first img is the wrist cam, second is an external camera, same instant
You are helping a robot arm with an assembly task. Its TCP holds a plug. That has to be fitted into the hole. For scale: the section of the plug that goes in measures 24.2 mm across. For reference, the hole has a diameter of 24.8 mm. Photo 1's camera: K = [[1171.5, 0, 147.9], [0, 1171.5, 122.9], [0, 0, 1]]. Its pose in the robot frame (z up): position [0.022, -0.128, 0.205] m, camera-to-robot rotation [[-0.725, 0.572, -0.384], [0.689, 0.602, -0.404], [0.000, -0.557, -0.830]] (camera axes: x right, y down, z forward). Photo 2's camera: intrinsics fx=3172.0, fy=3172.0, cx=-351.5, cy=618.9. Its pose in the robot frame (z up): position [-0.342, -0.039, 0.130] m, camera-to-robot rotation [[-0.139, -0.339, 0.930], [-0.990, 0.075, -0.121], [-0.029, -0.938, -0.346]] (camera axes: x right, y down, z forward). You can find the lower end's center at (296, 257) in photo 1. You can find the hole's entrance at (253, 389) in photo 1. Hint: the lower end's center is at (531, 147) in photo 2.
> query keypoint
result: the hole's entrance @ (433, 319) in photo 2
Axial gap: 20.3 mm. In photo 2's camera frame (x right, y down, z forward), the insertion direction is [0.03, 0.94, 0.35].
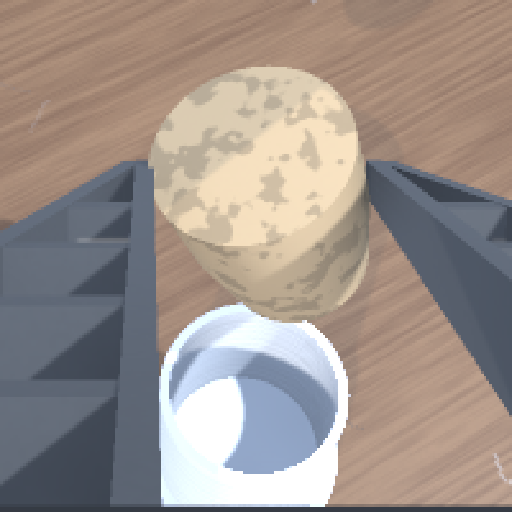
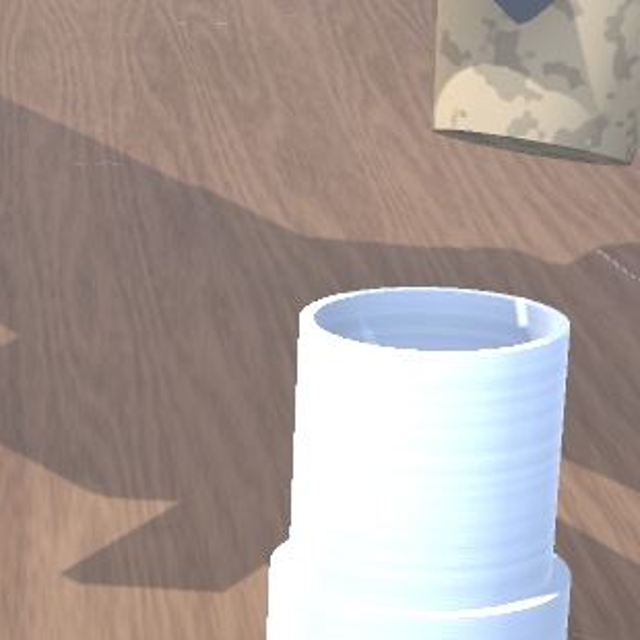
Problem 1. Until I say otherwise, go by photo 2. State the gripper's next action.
Tilt the plug's upper end 8.6° to the left and 15.9° toward the viewer, pivoting on its lower end. Shift the plug 8.6 mm to the left and 8.5 mm away from the viewer. Then guide it straight in.
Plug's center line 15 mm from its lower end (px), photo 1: (272, 201)
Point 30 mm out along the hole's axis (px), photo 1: (271, 300)
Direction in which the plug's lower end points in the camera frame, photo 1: [0.31, 0.57, 0.77]
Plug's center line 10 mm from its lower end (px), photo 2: (553, 47)
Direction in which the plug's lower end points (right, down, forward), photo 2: [-0.19, 0.98, 0.12]
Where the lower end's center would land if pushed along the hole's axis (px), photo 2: (517, 344)
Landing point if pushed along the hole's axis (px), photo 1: (282, 319)
